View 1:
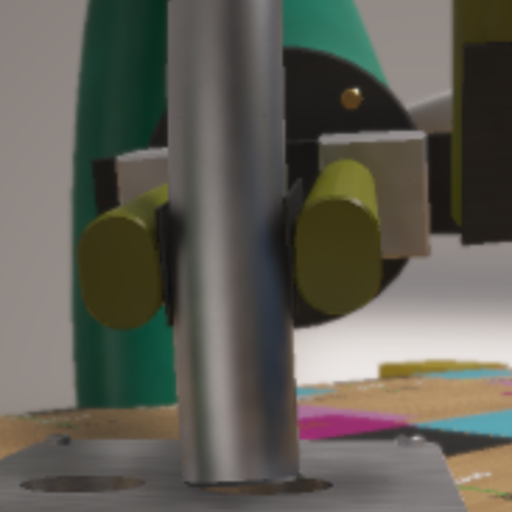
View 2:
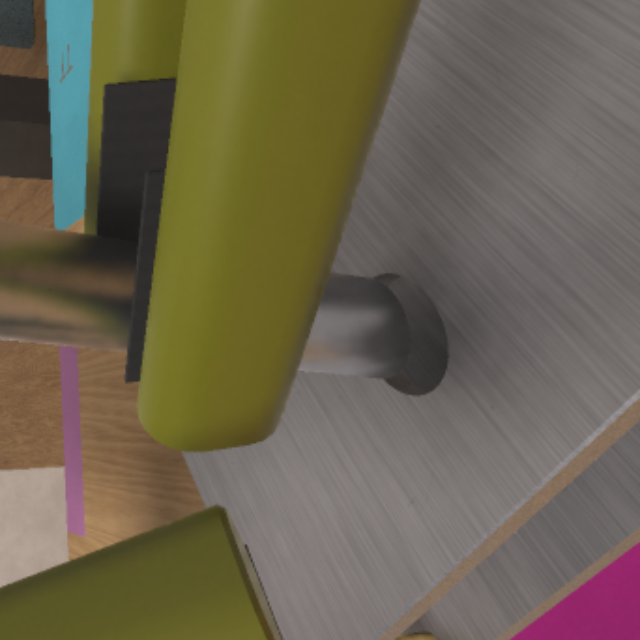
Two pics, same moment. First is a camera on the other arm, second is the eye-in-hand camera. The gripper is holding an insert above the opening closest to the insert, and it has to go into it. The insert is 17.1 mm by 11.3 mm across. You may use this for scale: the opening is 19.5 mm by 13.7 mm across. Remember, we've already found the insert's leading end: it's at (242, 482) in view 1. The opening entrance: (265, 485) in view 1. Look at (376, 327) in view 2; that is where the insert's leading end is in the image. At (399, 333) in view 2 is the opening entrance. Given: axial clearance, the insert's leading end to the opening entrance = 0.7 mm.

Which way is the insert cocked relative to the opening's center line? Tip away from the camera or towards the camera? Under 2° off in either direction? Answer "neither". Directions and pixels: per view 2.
neither
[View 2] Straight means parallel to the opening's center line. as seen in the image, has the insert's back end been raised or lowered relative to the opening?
it's been raised.
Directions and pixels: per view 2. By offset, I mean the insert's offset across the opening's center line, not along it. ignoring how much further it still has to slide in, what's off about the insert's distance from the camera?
it's too far
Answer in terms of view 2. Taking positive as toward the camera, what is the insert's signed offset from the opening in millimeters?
-3.5 mm
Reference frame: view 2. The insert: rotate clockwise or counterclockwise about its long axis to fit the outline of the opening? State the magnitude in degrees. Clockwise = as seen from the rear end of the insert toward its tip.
0°
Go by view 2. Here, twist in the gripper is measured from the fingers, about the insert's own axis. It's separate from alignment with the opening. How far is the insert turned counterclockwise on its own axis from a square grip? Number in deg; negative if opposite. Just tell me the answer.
0
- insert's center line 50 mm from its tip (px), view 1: (226, 136)
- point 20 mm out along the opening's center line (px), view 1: (264, 346)
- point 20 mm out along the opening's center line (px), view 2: (273, 333)
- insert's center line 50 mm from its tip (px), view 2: (41, 284)
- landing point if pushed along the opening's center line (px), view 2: (380, 327)
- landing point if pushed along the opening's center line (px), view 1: (242, 487)
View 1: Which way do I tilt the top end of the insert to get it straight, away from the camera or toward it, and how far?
Toward the camera, 5 degrees
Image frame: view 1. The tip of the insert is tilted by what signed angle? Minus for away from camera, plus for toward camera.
+5°
